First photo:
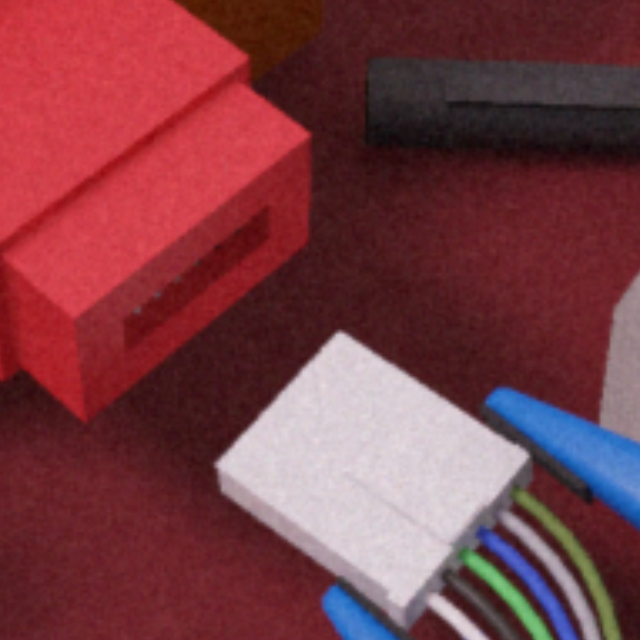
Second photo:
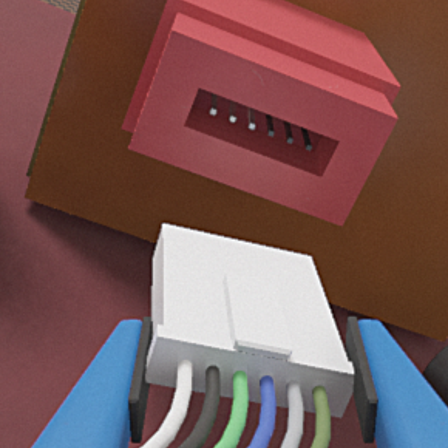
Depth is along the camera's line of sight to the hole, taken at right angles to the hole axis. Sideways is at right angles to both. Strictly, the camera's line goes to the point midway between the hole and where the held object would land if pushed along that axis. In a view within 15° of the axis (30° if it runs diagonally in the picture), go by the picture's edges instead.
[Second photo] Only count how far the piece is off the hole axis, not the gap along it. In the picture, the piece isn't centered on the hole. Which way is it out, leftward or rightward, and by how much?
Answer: Leftward, 4.9 mm
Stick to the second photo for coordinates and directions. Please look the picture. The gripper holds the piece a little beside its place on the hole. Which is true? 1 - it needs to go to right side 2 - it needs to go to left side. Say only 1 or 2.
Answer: 1
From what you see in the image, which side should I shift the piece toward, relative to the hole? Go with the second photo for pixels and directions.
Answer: The right
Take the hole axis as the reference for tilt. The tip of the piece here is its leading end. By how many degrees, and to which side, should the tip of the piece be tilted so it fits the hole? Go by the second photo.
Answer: 5° to the right
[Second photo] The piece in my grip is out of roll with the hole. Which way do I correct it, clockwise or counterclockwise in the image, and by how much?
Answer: Clockwise, by 5°.
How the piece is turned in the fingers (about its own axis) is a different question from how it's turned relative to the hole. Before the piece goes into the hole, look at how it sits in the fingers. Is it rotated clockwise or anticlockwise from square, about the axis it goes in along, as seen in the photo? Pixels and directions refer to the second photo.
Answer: It's rotated clockwise from square.
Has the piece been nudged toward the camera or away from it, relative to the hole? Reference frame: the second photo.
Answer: Away from it
